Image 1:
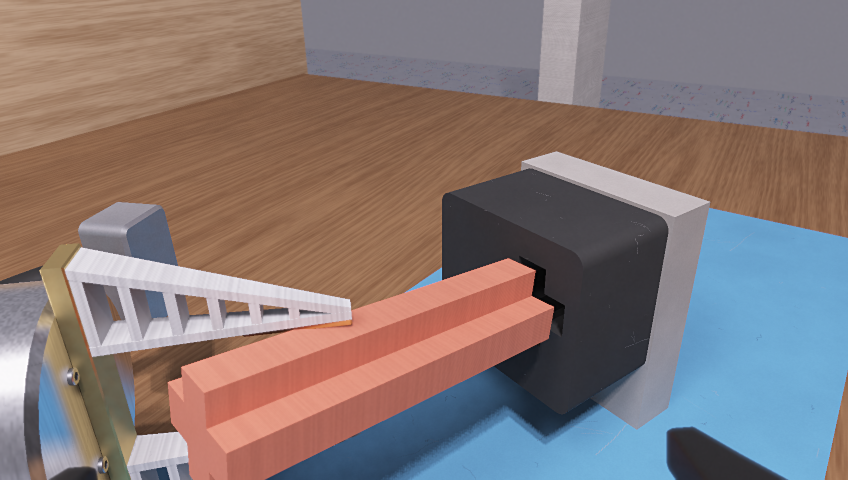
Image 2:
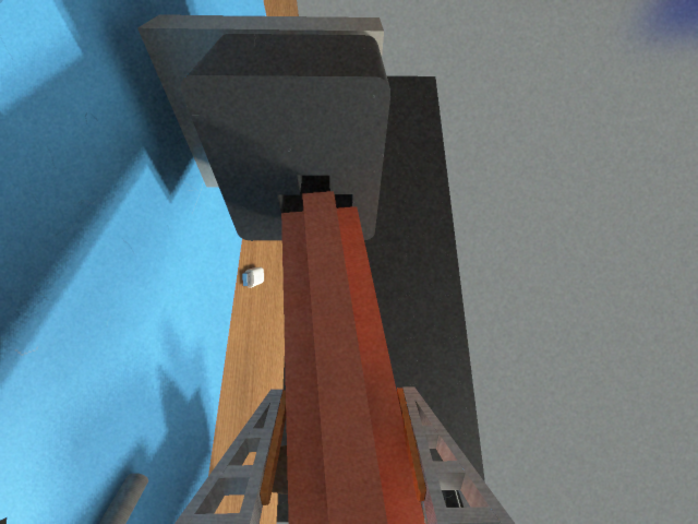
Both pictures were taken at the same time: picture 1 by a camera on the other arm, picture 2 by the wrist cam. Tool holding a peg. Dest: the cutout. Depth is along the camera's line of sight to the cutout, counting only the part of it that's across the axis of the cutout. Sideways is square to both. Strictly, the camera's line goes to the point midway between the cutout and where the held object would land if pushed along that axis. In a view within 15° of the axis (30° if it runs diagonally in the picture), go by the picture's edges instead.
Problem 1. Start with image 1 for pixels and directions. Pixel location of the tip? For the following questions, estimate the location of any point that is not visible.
(515, 304)

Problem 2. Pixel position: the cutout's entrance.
(529, 301)

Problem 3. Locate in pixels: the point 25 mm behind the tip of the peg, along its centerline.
(474, 321)

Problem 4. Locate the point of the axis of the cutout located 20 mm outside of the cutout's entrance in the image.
(494, 317)

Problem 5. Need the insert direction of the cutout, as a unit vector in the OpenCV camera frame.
[0.80, -0.27, 0.53]

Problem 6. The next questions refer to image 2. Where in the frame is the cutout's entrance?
(316, 206)

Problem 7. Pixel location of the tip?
(320, 219)

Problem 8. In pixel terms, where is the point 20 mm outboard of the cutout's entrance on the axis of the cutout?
(314, 233)

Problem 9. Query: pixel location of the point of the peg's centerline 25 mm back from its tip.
(325, 260)

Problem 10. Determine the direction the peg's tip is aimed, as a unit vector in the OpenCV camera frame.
[-0.14, -0.83, 0.54]

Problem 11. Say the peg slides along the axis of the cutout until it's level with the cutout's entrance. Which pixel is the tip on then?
(321, 207)

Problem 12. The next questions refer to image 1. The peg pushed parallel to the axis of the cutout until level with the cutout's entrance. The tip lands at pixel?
(531, 297)

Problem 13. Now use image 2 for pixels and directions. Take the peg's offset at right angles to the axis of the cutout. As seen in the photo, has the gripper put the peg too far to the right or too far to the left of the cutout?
It has put it too far to the right.

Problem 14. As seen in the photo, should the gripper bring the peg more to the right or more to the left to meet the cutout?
It should bring it more to the left.

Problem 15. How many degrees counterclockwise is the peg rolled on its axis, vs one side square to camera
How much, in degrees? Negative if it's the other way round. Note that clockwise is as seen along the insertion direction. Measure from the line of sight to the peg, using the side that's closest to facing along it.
-1

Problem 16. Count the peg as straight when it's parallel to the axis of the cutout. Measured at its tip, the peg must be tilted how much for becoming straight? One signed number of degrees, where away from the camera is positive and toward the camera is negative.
+5°

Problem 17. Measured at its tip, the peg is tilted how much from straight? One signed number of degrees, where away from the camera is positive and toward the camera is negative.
-5°

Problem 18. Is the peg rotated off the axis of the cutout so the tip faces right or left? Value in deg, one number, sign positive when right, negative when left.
-8

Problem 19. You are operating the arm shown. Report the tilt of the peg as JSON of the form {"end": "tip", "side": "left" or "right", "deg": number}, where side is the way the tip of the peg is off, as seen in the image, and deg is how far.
{"end": "tip", "side": "left", "deg": 8}
